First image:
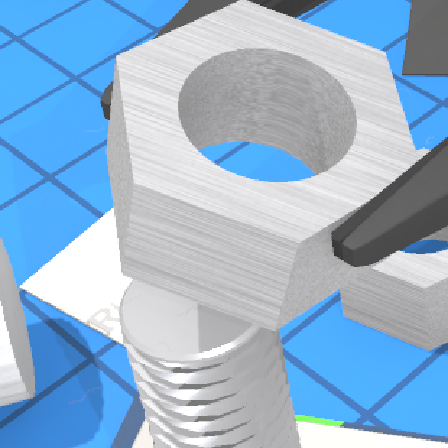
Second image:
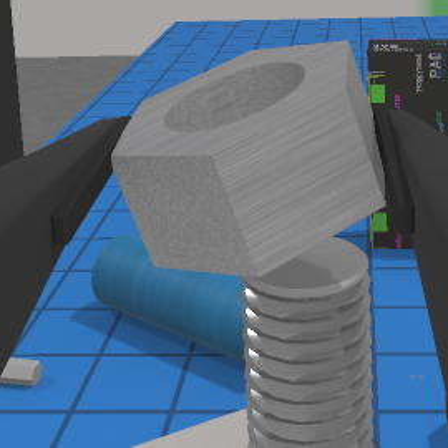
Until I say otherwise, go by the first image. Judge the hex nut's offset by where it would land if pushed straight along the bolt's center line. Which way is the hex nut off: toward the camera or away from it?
Away from the camera, 1.8 mm.
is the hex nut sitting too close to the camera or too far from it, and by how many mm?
too far from the camera, 1.8 mm
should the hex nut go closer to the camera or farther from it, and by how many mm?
closer to the camera, 1.8 mm
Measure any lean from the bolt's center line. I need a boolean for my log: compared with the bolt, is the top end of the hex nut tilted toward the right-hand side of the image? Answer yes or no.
yes
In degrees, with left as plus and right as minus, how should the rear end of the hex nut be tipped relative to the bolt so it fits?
+14°
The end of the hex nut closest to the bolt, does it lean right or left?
It leans left.
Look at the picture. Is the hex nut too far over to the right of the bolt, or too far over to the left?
right
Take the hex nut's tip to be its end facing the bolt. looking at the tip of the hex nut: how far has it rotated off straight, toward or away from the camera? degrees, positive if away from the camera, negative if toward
+11°
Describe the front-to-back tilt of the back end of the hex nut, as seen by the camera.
Leaning toward the camera
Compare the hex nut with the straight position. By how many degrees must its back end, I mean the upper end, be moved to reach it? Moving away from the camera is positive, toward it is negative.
+11°
